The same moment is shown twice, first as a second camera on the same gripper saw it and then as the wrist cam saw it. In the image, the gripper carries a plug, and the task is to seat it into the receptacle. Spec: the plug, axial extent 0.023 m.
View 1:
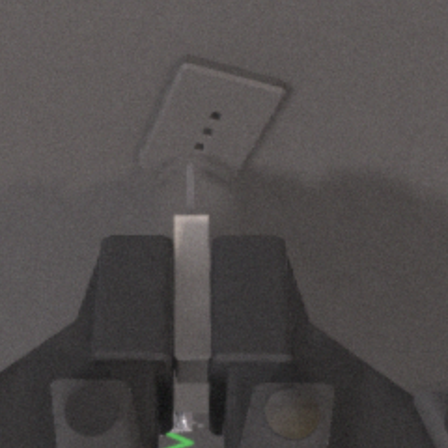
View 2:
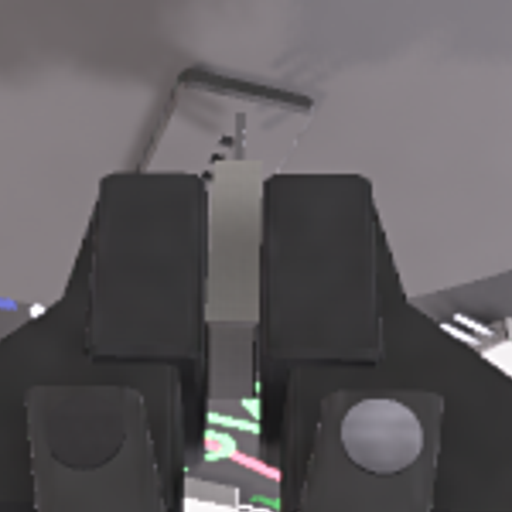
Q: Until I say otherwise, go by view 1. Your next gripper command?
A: Swing the plug's back end 9° toward the viewer, pivoting on its tip. Roll it 19° clockwise, as seen from its back end. Move the plug 2.0 mm to the right and 5.1 mm toward the viewer. Then slide it straight in.
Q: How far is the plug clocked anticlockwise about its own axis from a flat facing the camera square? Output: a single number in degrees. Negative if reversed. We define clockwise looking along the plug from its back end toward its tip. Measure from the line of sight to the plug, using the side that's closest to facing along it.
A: -1
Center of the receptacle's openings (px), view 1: (208, 133)
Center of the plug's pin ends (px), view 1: (189, 177)
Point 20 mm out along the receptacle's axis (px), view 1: (207, 285)
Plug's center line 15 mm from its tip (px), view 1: (191, 298)
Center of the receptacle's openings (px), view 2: (217, 159)
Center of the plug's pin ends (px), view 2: (240, 139)
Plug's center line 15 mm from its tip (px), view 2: (234, 275)
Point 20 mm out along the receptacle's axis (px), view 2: (214, 362)
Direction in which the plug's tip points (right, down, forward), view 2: [0.07, -0.72, 0.69]
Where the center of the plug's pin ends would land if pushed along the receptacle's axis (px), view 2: (240, 120)
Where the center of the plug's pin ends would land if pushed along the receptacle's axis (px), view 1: (190, 164)
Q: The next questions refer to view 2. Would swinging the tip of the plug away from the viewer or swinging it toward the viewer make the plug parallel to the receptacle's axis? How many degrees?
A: 9° toward
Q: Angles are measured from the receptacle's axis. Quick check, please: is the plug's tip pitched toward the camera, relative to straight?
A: No
